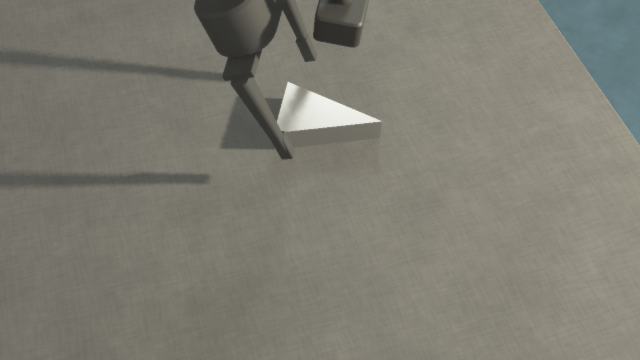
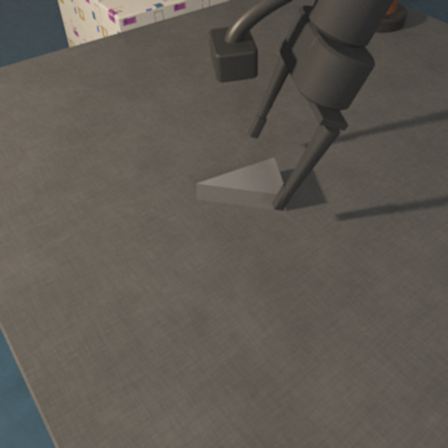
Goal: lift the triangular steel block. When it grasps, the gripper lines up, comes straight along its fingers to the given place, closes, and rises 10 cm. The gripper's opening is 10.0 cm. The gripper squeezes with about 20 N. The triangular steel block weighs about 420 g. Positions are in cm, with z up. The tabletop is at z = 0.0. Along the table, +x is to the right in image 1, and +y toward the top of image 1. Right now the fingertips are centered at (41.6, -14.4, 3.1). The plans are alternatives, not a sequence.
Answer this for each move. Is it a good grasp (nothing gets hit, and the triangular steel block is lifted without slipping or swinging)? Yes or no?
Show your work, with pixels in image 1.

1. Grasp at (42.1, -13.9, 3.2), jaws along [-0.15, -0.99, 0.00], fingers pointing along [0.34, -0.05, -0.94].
Open fingertips: (296, 145) and (316, 56)
Their height above the table: 3.2 cm
Way in: clear.
Between the pads: nothing. They close 1.0 cm short of it.
Answer: No

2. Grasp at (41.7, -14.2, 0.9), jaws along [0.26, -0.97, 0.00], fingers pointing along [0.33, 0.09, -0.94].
Open fingertips: (287, 78) and (317, 165)
Their height above the table: 0.9 cm
Way in: clear.
The fingers overlap it by 1.5 cm from their tips.
Width at the pads: 5.5 cm
Once gripped, the pads press on it head-on.
Weight: about 420 g
Center of mass: (314, 120)
The pads can hold that.
Answer: Yes

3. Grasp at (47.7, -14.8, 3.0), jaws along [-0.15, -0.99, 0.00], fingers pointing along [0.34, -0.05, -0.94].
Open fingertips: (367, 156) and (381, 66)
Their height above the table: 3.0 cm
Way in: clear.
Between the pads: nothing. They close 0.8 cm short of it.
Answer: No

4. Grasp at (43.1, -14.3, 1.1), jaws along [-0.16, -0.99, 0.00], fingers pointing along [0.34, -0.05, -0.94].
Open fingertips: (307, 165) and (326, 77)
Their height above the table: 1.1 cm
Way in: clear.
The fingers overlap it by 1.2 cm from their tips.
Width at the pads: 4.2 cm
Once gripped, the pads press on it about 20° from head-on.
Weight: about 420 g
Center of mass: (314, 120)
The pads can hold that.
Answer: Yes

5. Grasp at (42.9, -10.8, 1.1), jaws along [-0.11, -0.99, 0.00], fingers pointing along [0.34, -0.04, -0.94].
Open fingertips: (309, 132) and (322, 48)
Their height above the table: 1.1 cm
Way in: a finger hits the triangular steel block at (298, 130).
Answer: No

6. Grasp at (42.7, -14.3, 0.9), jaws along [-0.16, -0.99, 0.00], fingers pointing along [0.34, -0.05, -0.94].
Open fingertips: (303, 166) and (323, 78)
Their height above the table: 0.9 cm
Way in: clear.
The fingers overlap it by 1.5 cm from their tips.
Width at the pads: 4.4 cm
Once gripped, the pads press on it about 20° from head-on.
Weight: about 420 g
Center of mass: (314, 120)
The pads can hold that.
Answer: Yes

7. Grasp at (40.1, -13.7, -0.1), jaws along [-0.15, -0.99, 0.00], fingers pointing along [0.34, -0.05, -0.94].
Open fingertips: (272, 169) and (293, 81)
Their height above the table: -0.1 cm
Way in: a finger hits the table at (265, 168).
Answer: No
